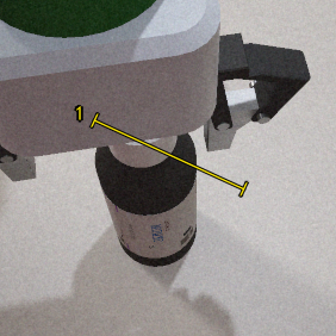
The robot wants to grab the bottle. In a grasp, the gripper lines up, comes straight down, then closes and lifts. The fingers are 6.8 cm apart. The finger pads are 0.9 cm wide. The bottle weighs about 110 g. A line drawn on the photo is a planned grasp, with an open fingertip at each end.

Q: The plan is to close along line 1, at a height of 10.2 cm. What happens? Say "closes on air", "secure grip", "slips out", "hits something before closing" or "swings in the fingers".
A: secure grip
